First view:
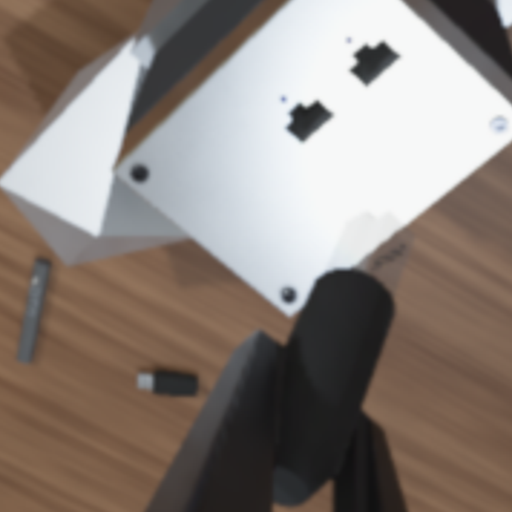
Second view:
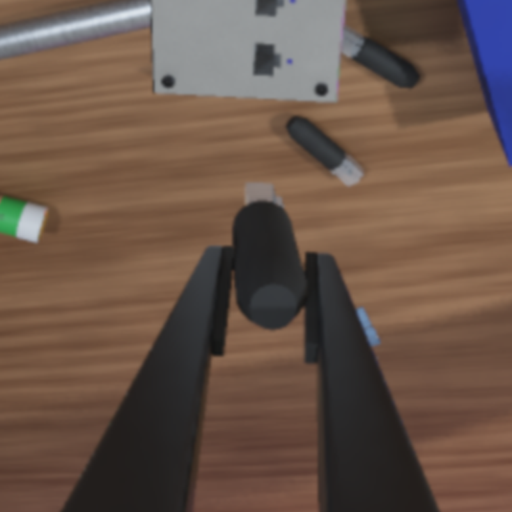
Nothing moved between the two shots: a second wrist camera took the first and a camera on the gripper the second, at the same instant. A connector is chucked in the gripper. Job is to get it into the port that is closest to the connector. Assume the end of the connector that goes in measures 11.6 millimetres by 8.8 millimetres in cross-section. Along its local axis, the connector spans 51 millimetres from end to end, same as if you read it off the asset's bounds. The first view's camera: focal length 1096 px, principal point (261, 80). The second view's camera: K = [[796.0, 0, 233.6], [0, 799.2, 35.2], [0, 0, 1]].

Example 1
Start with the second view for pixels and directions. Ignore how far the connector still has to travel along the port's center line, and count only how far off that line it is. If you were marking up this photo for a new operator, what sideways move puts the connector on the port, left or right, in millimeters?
Left, 2 mm
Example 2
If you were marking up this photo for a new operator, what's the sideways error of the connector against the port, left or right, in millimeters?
Right, 2 mm
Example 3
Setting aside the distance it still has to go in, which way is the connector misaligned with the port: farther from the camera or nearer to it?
Farther
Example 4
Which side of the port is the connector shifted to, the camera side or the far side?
The far side, 1 mm.
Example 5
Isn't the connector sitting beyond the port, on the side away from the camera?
Yes
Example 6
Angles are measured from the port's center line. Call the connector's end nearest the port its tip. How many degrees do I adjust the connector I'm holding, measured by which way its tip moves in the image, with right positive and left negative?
4°
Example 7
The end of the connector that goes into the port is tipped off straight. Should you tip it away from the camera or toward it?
toward
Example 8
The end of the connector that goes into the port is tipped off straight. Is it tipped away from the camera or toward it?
away
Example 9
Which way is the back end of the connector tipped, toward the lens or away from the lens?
Toward the lens
